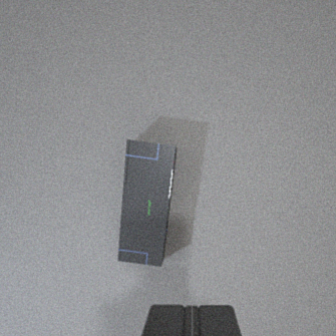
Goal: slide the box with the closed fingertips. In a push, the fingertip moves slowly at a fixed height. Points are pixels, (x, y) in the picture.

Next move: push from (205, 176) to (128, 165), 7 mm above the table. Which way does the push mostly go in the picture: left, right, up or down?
left

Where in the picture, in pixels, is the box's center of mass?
(147, 205)

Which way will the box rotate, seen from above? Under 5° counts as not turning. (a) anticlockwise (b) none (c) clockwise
a
